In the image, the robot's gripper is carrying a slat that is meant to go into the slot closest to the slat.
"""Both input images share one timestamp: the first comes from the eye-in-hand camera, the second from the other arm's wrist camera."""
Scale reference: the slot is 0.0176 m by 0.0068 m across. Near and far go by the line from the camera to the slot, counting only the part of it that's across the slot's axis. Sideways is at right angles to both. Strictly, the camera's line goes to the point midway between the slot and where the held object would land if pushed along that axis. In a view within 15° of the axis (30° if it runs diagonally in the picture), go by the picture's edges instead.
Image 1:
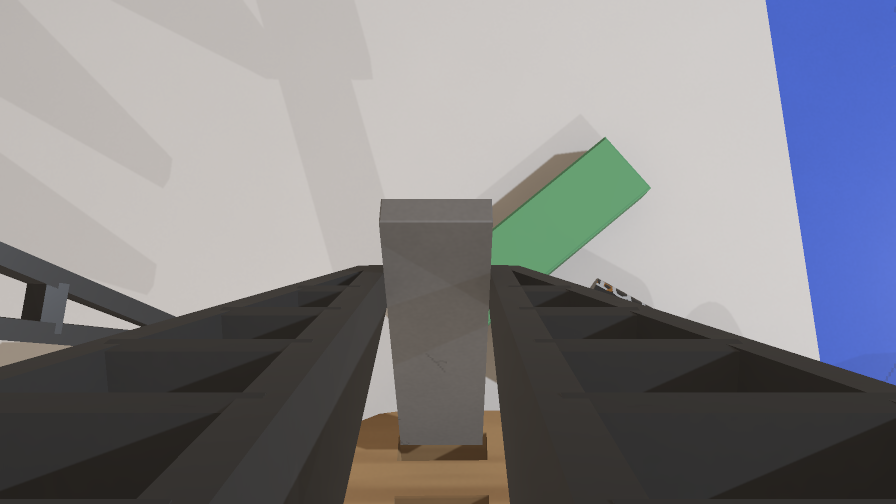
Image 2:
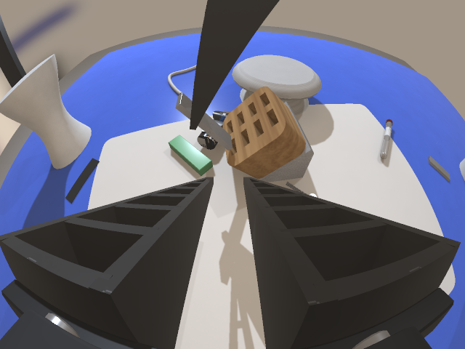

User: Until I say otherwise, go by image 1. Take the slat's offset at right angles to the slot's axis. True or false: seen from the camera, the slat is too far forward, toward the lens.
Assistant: True
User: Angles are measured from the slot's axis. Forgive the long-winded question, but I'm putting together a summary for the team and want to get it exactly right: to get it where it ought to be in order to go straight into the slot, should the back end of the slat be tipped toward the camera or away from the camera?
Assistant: Away
